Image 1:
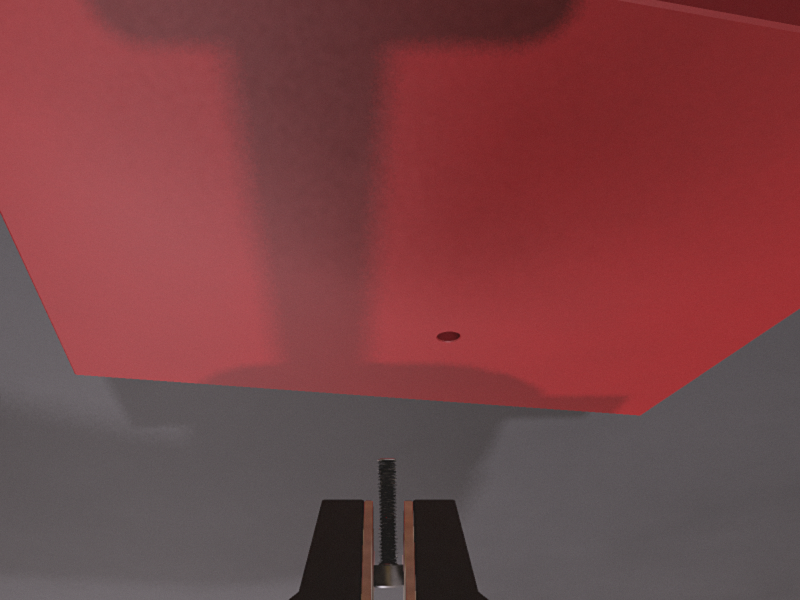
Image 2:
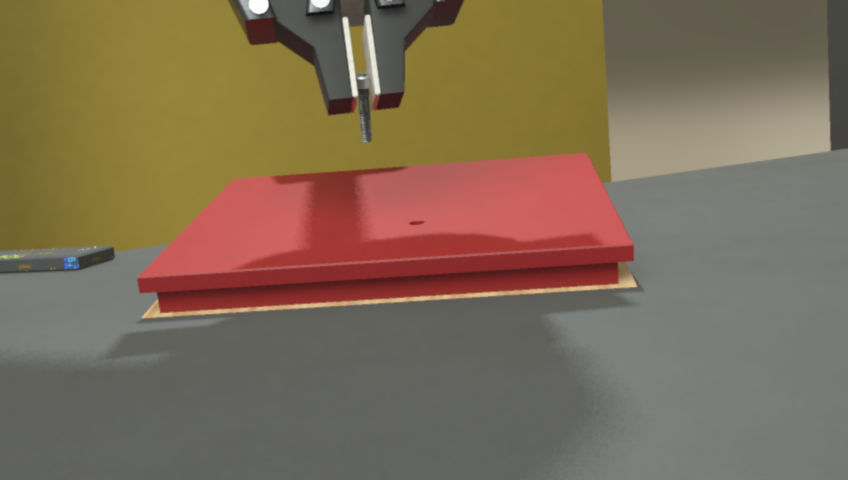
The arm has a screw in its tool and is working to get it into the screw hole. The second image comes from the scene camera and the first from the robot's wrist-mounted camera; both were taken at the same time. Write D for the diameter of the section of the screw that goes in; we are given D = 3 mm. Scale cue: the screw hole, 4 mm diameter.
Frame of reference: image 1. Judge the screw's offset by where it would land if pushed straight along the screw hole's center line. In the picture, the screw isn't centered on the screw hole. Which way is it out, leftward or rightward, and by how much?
Leftward, 10.4 mm
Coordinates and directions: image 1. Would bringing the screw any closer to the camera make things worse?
Yes
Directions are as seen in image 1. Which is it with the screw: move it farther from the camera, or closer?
Move it farther from the camera, 4.9 mm.
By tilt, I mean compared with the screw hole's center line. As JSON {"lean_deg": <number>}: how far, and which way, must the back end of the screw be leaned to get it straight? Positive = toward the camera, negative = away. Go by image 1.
{"lean_deg": 11}
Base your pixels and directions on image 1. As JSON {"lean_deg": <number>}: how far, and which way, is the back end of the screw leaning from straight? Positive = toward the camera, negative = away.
{"lean_deg": -11}
